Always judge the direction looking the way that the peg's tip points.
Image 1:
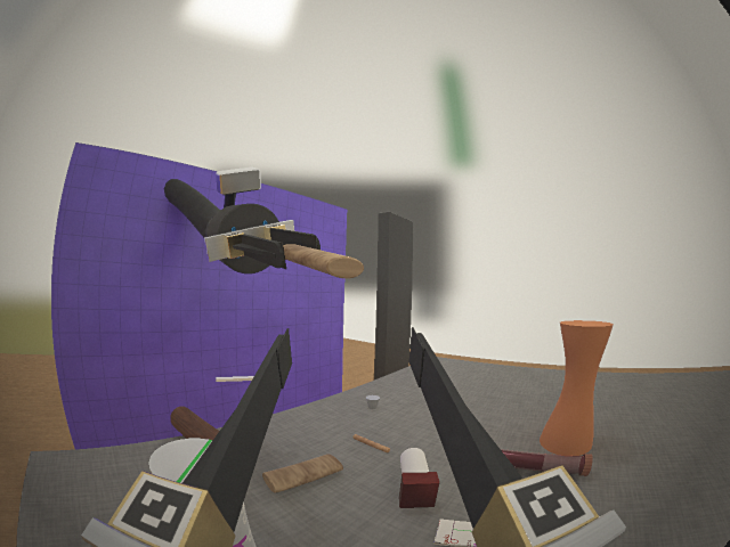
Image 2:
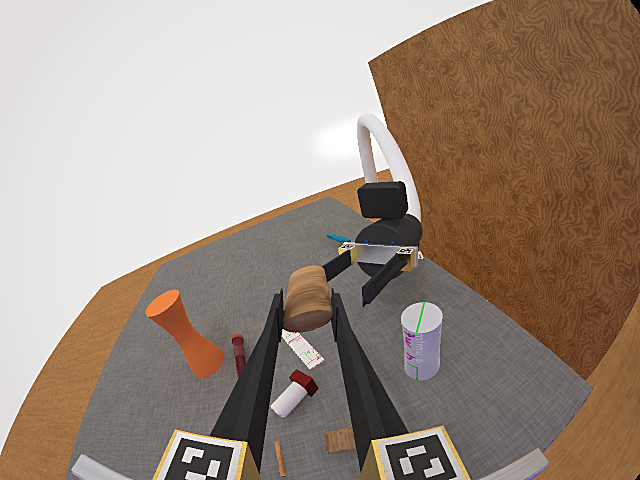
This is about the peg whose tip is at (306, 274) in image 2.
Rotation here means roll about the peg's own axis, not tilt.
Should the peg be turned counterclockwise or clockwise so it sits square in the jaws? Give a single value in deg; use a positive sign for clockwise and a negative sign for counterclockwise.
18

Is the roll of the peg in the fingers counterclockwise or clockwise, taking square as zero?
Counterclockwise
